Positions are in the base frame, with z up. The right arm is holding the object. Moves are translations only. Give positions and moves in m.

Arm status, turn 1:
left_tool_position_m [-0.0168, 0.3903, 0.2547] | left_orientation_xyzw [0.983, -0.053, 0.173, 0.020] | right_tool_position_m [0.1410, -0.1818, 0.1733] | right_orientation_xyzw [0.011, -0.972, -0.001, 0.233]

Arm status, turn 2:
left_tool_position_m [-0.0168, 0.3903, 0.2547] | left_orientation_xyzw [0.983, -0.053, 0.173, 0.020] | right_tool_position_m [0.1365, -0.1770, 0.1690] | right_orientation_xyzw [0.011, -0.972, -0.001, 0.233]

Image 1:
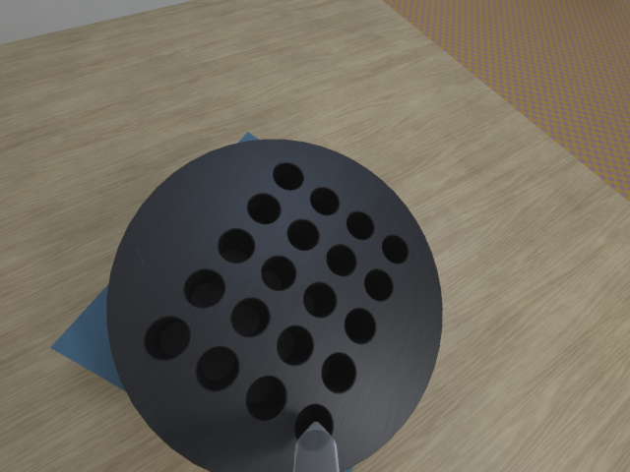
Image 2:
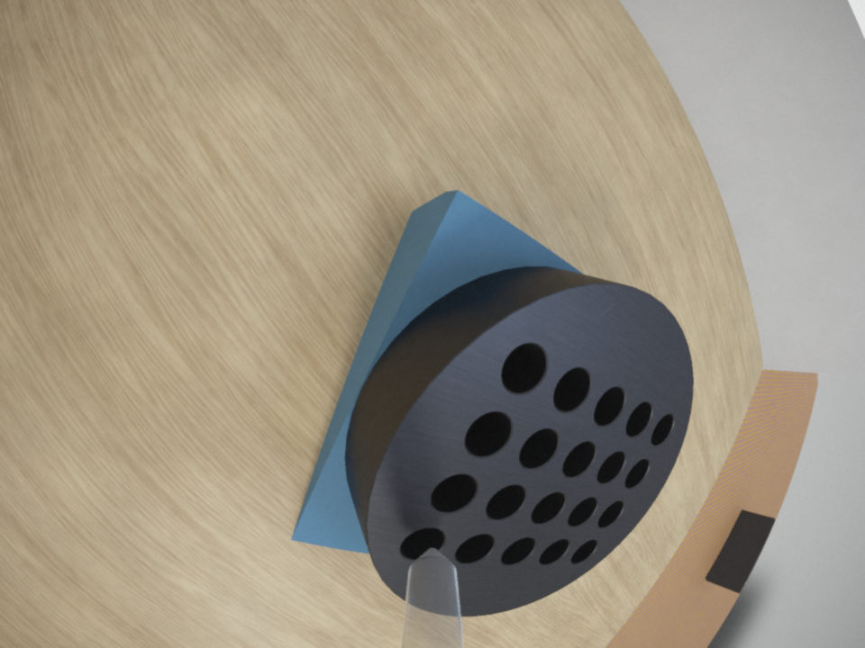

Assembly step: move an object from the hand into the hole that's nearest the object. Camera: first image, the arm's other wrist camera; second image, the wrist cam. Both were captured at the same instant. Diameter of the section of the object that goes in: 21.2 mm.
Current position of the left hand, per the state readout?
[-0.0168, 0.3903, 0.2547]
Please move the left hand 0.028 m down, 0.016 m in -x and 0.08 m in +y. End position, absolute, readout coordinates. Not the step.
[-0.0328, 0.4703, 0.2267]
